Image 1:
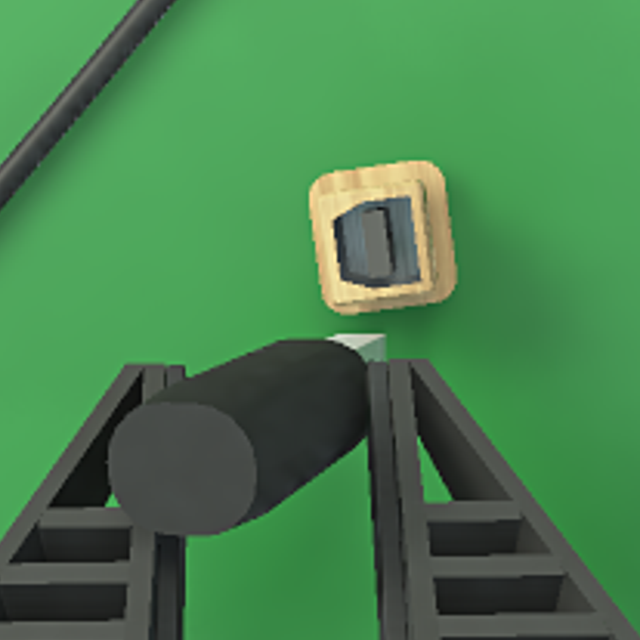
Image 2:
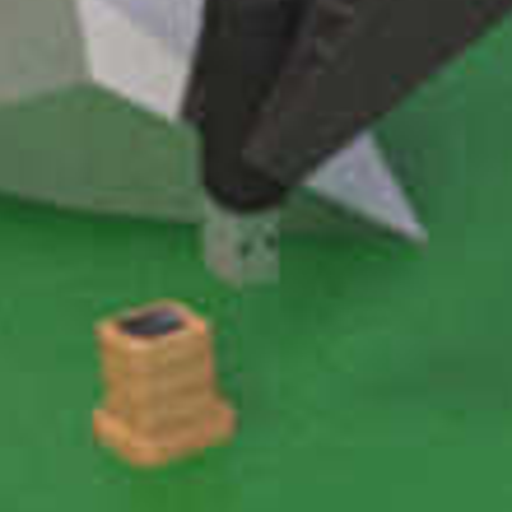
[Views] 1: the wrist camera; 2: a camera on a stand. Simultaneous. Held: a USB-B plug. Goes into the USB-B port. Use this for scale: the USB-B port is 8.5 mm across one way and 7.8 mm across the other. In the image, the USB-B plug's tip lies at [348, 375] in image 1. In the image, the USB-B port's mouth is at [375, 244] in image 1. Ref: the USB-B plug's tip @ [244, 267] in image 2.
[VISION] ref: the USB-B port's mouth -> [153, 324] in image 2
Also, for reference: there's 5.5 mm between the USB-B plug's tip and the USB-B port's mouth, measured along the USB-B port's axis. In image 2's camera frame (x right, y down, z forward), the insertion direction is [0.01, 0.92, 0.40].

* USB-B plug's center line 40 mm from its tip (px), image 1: [196, 461]
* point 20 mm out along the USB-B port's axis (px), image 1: [362, 257]
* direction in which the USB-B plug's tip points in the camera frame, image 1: [0.32, -0.15, 0.93]
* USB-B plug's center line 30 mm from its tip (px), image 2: [246, 70]
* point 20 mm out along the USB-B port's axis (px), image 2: [137, 182]
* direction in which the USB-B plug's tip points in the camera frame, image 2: [-0.11, 0.84, 0.53]
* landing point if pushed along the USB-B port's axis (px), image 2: [248, 306]
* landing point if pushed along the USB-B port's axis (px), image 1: [352, 367]
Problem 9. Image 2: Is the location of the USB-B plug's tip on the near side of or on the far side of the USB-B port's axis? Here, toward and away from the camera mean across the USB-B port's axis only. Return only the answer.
far side
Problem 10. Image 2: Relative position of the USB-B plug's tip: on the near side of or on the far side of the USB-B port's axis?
far side
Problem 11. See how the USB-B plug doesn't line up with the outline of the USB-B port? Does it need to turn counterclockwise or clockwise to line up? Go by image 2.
counterclockwise
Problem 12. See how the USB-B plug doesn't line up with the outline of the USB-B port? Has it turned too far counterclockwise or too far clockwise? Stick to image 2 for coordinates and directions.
clockwise
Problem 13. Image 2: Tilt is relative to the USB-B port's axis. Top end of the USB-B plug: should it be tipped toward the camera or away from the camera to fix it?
away
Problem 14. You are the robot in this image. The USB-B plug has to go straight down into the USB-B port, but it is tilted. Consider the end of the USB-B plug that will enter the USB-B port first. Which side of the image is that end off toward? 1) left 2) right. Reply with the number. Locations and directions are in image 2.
1
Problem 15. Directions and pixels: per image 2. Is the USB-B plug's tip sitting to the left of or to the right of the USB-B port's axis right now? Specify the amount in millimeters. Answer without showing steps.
right, 12 mm
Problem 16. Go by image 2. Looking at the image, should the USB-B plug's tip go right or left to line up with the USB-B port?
left
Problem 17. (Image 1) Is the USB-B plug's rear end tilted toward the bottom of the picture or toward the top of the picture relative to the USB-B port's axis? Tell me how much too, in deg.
down, 1°
